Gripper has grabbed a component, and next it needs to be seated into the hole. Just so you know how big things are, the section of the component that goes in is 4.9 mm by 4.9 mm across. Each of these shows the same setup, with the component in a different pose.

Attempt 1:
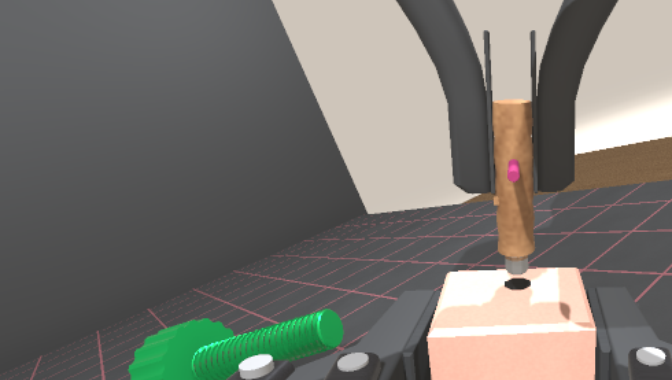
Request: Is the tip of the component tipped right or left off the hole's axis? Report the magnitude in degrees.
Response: 0 deg
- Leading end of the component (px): (517, 270)

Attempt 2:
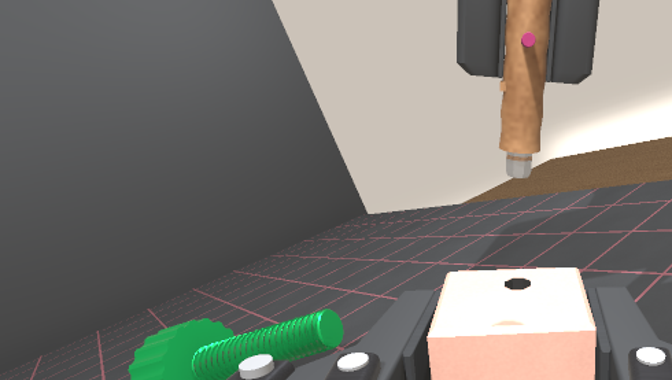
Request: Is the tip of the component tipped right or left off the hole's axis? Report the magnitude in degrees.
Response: Left, 5 deg
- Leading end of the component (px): (518, 175)

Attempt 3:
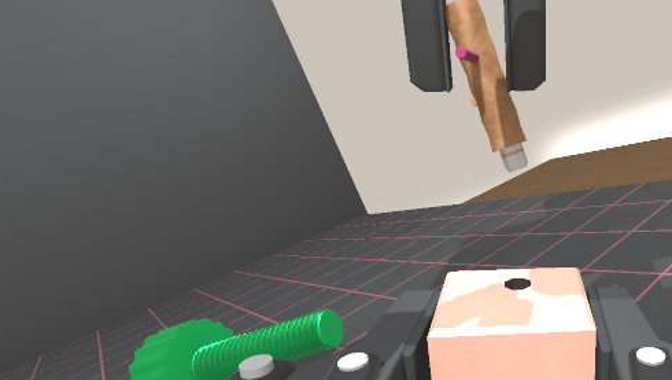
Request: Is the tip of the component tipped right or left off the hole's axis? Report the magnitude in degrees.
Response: Right, 18 deg
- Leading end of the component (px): (518, 169)

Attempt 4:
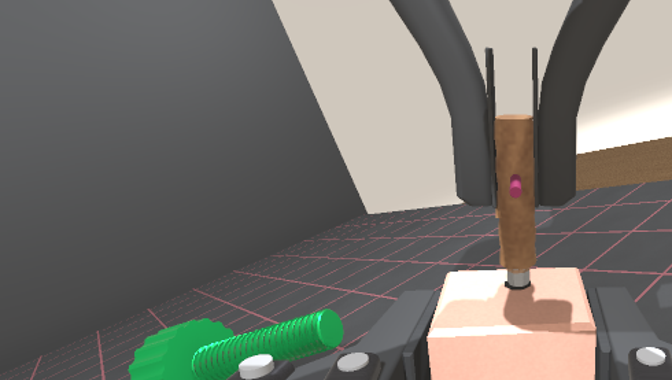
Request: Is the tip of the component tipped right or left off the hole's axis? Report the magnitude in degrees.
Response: 0 deg
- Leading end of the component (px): (518, 282)

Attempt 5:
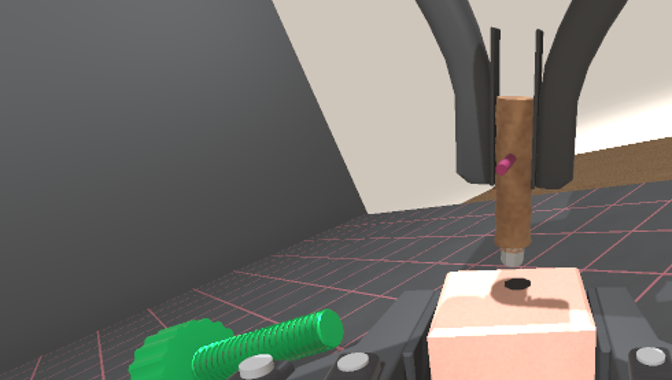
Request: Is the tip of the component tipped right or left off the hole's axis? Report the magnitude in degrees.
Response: Left, 3 deg
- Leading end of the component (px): (512, 263)
